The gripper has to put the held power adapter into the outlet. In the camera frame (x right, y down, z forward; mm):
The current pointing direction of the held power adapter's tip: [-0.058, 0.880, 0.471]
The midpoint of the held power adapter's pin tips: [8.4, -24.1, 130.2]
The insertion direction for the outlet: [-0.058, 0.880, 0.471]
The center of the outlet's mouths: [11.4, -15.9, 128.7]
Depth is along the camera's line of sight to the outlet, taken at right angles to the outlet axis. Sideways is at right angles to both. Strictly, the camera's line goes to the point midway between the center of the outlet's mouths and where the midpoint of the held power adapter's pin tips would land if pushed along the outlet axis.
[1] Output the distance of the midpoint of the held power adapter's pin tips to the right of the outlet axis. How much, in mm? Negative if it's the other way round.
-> -4.0
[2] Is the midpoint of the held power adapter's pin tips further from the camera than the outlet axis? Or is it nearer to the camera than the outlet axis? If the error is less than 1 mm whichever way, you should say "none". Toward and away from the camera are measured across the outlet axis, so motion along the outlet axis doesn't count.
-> Further
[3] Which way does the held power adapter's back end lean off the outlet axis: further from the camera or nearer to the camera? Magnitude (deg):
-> 0°
